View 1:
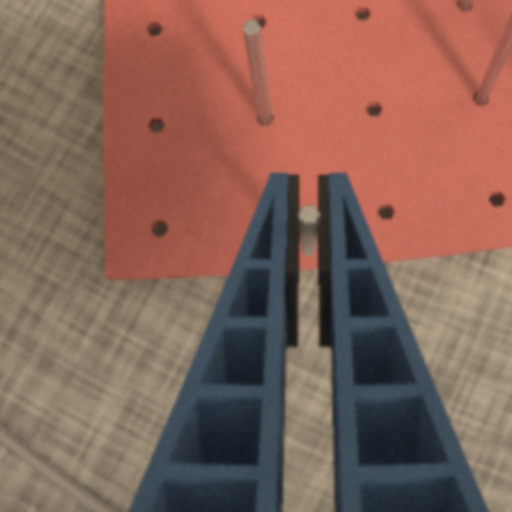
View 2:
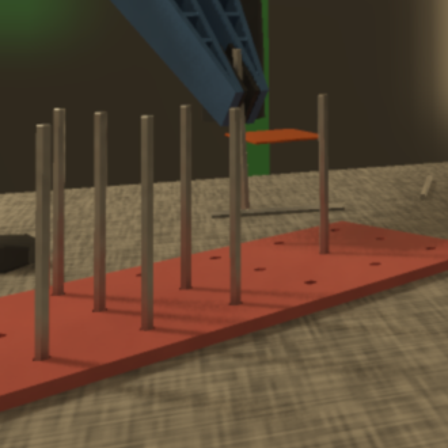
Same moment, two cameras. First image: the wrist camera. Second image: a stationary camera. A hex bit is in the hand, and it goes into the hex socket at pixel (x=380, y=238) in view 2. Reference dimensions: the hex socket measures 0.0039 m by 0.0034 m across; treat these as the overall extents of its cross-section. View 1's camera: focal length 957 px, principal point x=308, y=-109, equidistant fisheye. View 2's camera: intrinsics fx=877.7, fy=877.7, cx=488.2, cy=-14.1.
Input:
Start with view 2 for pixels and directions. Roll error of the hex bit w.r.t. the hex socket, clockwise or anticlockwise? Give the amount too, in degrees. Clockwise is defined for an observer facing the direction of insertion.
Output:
Hard to tell from this view: probably between 17 deg clockwise and 14 deg anticlockwise. I'd look again from closer, or from another side.

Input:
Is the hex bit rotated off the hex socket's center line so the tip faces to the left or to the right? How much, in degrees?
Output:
3 deg right

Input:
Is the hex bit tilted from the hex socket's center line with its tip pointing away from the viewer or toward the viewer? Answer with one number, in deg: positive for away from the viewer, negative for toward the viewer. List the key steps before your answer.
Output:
If it were straight, the hex bit would be seen about 80° from end-on
It's seen about 84° from end-on
Its upper end leans 84 - 80 = 4° away from the viewer, so its tip points toward the viewer
Answer: -4

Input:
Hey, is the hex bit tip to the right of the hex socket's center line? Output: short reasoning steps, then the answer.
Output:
Tip at x=245, y=209, hex socket at x=380, y=238
Gap along the axis ≈ 11.2 mm
Pushed straight in, it lands at x=245, y=243
Its miss has a component of 135.3 px to the left
Scale that way ≈ 3.09 px/mm
Offset = 135.3 / 3.09 = 43.8 mm
Answer: No

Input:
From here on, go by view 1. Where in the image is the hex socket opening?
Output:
x=156, y=125

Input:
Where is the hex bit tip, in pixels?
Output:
x=308, y=249

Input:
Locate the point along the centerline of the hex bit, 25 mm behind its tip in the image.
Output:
x=308, y=235

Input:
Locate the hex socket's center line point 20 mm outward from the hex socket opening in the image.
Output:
x=141, y=94

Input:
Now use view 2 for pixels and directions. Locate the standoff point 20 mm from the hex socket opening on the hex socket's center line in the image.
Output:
x=379, y=177

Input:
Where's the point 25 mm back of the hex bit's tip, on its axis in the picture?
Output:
x=241, y=132

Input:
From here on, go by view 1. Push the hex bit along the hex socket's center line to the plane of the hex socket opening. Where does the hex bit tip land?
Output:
x=308, y=259

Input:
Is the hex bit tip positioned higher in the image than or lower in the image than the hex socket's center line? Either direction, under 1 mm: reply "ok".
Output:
Lower
